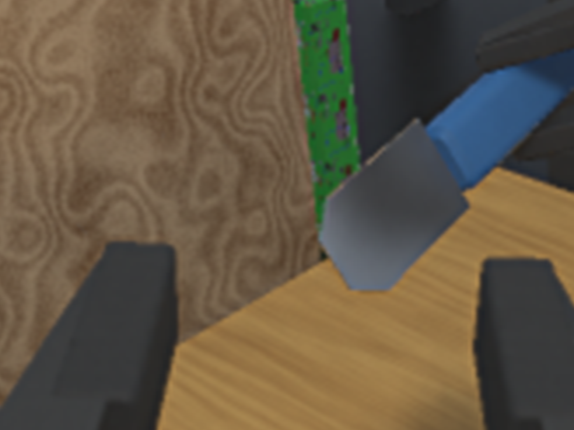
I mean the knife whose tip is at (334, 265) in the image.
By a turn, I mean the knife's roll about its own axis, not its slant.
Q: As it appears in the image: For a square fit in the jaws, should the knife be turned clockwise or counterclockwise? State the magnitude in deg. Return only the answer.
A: Clockwise, 12°

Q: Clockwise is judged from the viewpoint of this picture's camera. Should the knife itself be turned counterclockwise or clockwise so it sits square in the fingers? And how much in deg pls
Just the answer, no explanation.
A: Clockwise, 12°

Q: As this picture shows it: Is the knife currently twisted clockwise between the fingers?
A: No

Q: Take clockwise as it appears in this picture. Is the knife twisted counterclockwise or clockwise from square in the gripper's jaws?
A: Counterclockwise
